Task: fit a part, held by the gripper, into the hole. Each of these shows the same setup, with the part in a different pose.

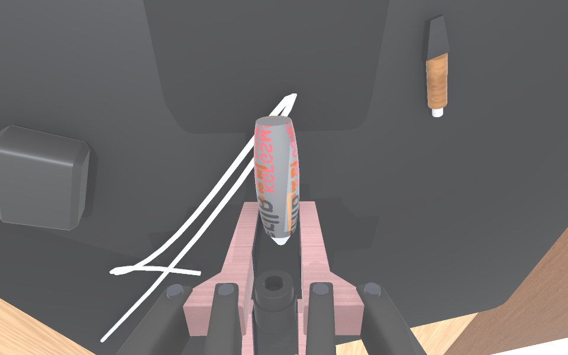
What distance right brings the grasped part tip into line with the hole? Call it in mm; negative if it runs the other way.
-4.5
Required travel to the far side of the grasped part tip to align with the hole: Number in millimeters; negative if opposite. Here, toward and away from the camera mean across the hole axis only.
+4.7
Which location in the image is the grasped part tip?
(281, 242)
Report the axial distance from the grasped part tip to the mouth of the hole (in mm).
29.8 mm

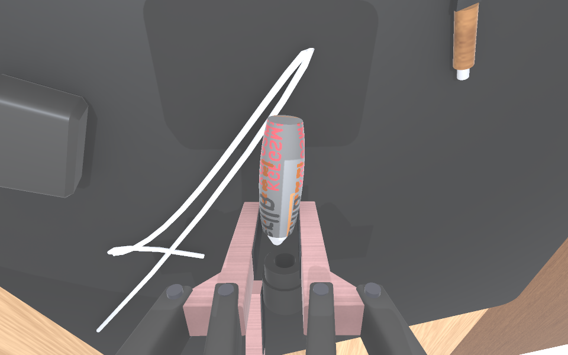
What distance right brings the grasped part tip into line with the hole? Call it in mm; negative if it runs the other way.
+3.5
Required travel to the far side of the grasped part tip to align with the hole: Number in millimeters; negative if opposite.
+1.1
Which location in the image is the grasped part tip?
(276, 242)
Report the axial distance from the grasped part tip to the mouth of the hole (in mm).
11.7 mm

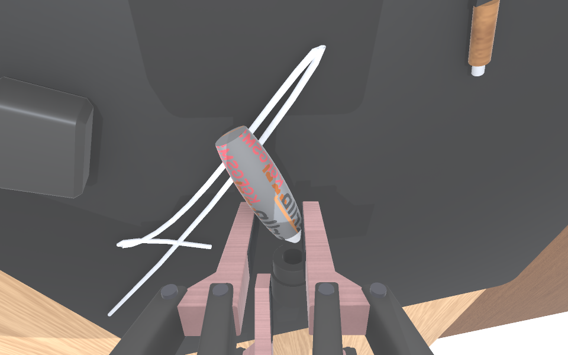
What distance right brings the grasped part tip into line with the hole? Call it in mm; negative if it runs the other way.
-1.6
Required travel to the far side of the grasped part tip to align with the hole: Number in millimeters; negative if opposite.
+1.9
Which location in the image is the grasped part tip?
(296, 239)
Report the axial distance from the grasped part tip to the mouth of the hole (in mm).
12.4 mm

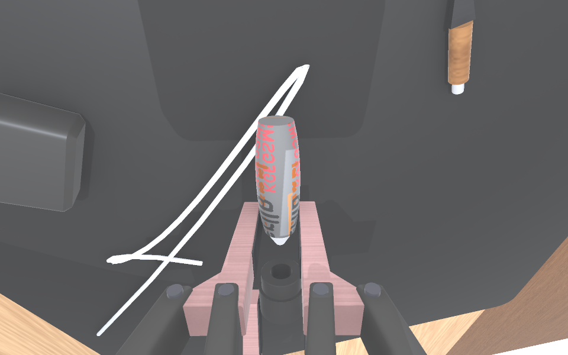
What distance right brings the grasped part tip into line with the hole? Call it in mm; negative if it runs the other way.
0.0
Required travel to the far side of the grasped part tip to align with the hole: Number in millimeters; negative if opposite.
0.0
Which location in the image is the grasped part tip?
(280, 242)
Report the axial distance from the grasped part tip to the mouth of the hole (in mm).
17.6 mm

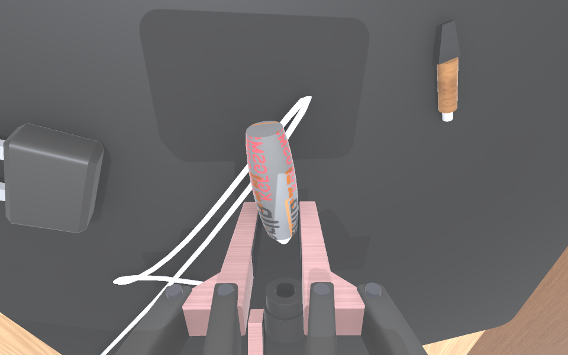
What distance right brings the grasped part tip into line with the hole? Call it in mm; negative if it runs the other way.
0.0
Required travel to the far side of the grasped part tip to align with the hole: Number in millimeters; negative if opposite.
0.0
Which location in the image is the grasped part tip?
(284, 240)
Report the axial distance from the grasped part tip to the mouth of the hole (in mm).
29.4 mm
